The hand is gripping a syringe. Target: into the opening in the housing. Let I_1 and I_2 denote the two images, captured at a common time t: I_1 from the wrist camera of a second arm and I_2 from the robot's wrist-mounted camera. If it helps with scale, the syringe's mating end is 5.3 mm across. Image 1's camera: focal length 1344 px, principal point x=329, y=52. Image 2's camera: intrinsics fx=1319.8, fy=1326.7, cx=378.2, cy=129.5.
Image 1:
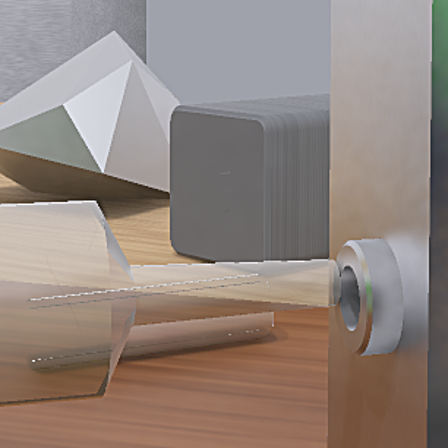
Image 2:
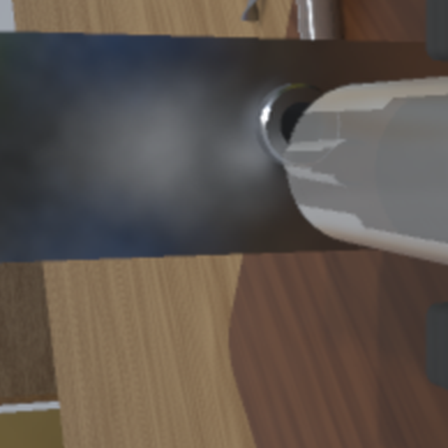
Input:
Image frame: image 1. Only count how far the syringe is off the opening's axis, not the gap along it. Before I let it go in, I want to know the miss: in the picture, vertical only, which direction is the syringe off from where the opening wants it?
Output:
Up
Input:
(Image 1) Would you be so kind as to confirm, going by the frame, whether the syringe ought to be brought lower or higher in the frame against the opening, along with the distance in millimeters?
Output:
Lower, 1.5 mm
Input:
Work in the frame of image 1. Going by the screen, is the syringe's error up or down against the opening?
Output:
The error is up on the screen.
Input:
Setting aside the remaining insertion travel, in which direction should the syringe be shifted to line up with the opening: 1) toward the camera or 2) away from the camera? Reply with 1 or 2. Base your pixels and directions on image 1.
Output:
1
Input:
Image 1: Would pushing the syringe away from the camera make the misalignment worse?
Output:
Yes
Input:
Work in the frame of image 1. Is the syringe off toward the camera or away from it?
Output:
away
